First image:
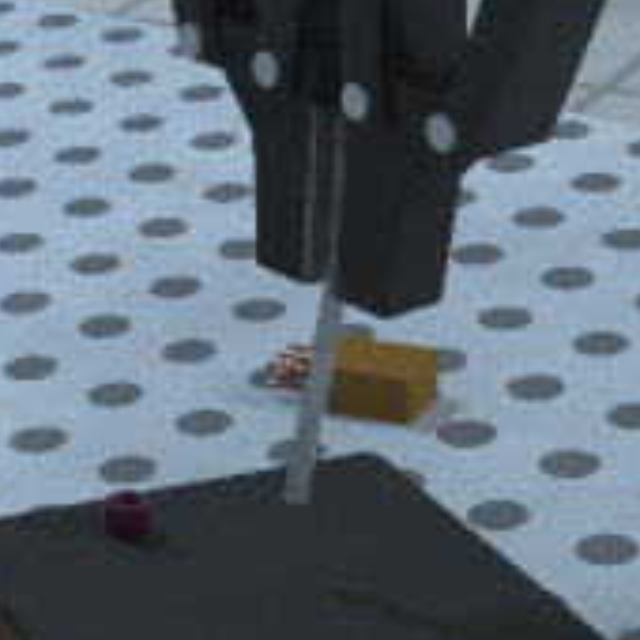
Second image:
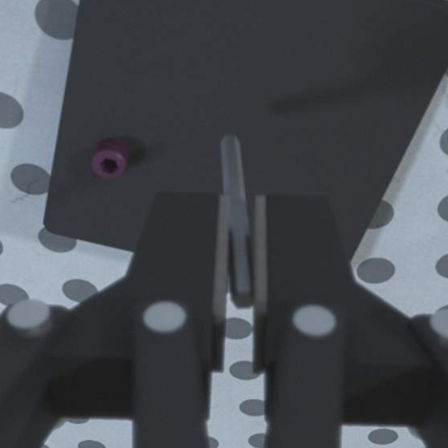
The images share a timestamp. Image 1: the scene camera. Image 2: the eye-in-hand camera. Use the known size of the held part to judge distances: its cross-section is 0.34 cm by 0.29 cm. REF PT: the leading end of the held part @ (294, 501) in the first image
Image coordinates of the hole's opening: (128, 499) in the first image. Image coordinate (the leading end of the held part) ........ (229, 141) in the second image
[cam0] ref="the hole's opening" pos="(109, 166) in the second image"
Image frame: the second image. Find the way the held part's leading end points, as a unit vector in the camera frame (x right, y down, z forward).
[-0.04, -0.53, 0.85]

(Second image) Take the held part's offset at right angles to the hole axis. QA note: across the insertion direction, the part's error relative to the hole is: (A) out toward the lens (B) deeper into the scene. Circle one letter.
A

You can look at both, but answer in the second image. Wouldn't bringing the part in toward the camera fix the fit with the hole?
No

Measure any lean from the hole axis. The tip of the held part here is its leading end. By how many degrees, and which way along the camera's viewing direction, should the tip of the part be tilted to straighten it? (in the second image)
7.3° toward the camera

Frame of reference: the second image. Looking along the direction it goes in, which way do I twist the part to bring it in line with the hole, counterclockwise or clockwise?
Twist it 15.2° clockwise.

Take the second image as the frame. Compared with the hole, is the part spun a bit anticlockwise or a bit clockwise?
anticlockwise

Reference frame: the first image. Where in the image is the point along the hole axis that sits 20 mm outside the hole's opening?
(131, 368)

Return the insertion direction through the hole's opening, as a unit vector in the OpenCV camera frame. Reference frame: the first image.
[-0.01, 0.89, 0.46]

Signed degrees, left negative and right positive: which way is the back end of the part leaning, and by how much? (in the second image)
+2.2°

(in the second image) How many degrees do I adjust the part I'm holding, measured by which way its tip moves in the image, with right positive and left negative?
2.2°

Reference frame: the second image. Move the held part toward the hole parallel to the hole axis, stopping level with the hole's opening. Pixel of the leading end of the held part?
(230, 125)

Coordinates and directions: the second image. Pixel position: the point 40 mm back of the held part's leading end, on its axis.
(240, 263)

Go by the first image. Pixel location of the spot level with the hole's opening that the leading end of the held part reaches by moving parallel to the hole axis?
(292, 539)

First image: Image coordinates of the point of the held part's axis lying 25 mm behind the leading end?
(327, 331)

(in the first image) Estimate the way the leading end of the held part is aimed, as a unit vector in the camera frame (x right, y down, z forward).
[-0.14, 0.89, 0.43]

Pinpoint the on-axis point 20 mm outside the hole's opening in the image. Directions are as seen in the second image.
(92, 229)

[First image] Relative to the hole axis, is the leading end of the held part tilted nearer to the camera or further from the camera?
Nearer

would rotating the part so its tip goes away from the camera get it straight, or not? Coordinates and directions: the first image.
yes
